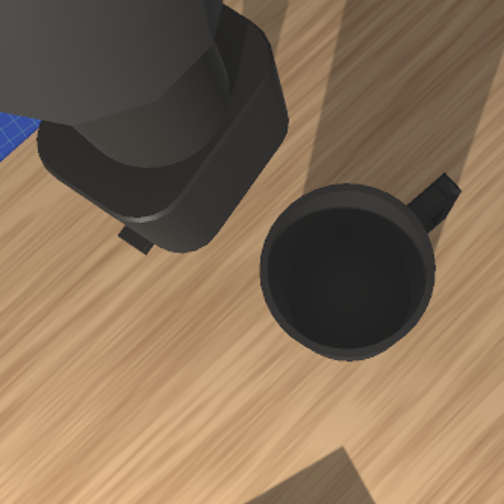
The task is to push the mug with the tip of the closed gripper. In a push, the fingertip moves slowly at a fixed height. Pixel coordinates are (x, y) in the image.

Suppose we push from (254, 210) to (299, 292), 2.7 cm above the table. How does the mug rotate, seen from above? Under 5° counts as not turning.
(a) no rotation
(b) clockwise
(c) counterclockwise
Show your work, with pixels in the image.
In the image, it goes mostly down.
The center of mass is at (357, 276).
The push's line passes left of the center of mass.
Pushing down, left of the center of mass, turns it counterclockwise.
Answer: c
